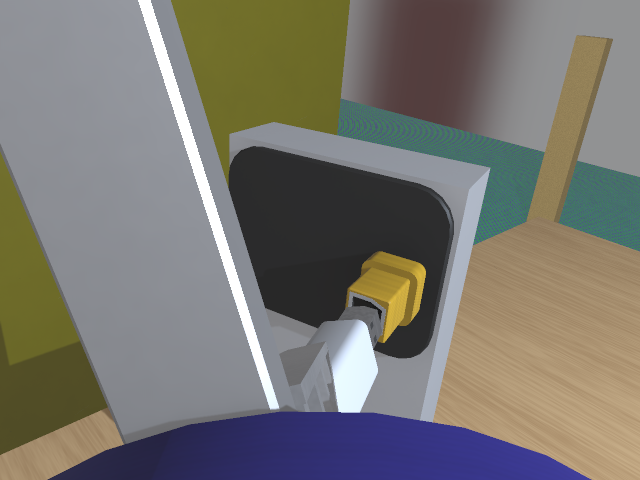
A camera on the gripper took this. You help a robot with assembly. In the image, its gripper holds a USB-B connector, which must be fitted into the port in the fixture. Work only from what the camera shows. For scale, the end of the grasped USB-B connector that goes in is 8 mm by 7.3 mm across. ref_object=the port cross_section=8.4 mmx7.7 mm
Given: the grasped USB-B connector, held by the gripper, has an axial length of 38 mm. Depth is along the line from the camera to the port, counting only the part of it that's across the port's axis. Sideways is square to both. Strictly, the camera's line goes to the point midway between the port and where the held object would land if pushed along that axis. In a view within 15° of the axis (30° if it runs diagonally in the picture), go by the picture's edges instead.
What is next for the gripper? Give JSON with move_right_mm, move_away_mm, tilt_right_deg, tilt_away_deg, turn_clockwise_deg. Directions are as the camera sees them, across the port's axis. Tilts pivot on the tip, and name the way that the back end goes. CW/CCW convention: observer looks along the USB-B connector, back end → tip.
{"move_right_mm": -0.7, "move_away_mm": 0.4, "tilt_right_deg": -6, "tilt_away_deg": 5, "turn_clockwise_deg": 21}

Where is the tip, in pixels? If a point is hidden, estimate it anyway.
(365, 320)

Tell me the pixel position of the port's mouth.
(365, 316)

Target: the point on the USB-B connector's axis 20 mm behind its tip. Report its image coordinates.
(337, 368)

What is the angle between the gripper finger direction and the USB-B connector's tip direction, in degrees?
21 deg

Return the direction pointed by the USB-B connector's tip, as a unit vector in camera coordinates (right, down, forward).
[0.35, -0.35, 0.87]

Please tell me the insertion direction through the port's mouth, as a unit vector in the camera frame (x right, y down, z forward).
[0.48, -0.33, 0.81]

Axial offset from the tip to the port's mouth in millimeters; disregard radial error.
2 mm

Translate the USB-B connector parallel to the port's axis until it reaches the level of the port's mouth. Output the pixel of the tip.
(368, 316)

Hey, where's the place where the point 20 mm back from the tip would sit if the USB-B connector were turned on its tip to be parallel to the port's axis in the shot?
(324, 366)
